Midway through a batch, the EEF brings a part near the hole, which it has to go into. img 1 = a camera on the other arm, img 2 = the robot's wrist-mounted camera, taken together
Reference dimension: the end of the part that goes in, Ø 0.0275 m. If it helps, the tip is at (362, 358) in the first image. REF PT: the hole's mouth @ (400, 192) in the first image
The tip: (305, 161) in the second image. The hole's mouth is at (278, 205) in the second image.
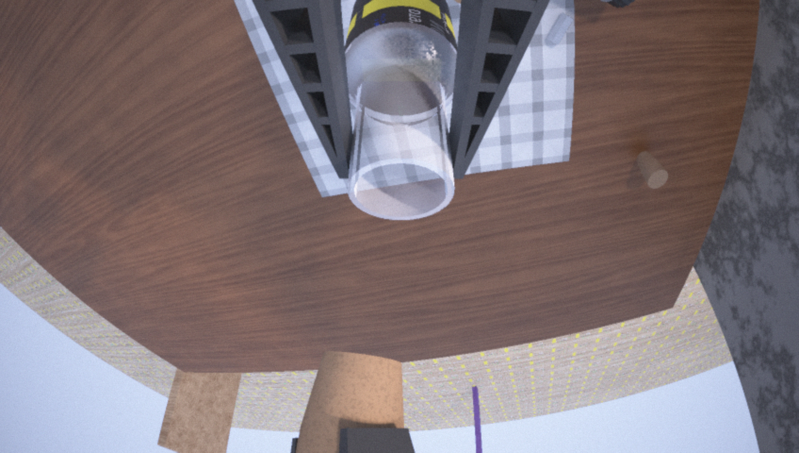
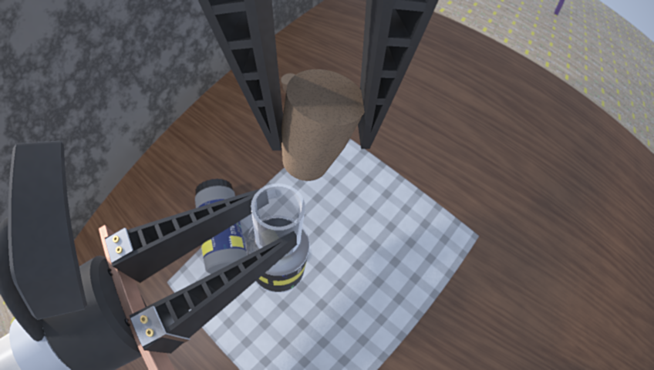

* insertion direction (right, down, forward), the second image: [-0.15, 0.56, 0.82]
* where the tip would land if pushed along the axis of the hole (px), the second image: (298, 213)
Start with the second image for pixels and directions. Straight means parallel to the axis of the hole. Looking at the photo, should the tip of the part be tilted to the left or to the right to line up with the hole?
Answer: To the right.
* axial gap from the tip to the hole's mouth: 48 mm
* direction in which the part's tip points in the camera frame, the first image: [0.11, -0.89, 0.45]
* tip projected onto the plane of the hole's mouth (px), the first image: (368, 206)
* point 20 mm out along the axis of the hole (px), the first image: (400, 252)
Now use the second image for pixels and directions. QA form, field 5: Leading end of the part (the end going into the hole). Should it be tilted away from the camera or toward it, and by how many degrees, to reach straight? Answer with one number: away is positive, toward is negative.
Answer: -3.9°
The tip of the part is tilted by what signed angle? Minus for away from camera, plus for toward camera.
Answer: -3.9°
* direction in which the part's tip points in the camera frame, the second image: [-0.24, 0.49, 0.84]
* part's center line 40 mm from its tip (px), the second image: (325, 98)
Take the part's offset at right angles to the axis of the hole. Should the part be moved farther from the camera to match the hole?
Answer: Yes
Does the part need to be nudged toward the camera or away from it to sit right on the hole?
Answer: Away from it
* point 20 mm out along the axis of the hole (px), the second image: (278, 186)
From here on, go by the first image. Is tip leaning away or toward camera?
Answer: toward
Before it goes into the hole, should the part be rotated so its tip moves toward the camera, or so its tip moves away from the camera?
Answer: It should be rotated so its tip moves away from the camera.
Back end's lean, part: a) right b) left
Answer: b
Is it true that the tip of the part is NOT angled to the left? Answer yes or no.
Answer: yes
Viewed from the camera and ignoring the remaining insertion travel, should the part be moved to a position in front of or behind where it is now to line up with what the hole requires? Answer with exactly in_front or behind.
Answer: in_front
